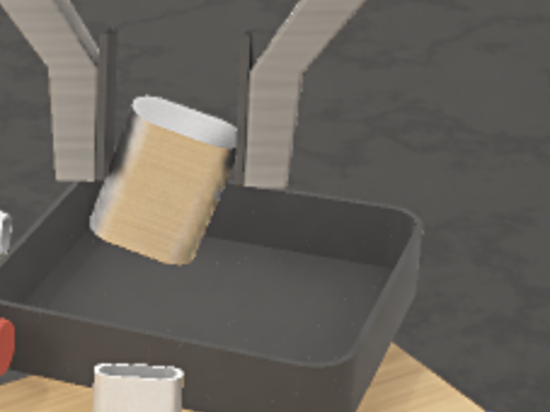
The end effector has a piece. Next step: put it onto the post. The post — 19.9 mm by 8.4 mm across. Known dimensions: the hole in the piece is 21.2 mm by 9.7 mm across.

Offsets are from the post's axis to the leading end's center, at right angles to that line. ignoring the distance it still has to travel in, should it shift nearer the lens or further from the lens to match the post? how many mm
nearer the lens, 4.1 mm
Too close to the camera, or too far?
Too far.
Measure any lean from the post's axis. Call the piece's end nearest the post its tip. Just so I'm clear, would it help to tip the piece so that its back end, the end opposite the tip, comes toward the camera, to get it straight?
No
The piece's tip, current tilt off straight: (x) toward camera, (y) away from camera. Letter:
y
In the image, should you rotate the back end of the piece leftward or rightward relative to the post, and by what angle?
Leftward, 17°
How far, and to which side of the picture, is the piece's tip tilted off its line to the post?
17° to the left
